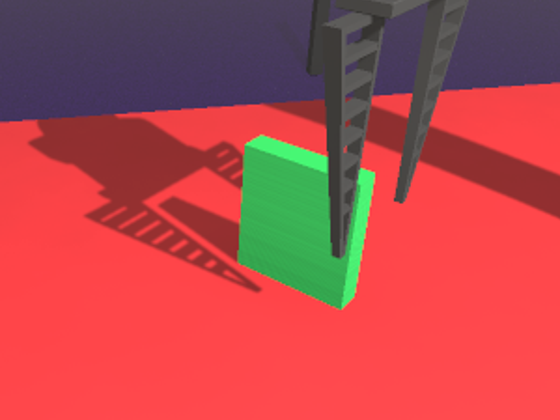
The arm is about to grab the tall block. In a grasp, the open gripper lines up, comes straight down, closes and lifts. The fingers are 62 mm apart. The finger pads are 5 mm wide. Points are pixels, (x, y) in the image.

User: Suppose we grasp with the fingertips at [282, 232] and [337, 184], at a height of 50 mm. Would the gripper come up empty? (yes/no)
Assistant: no
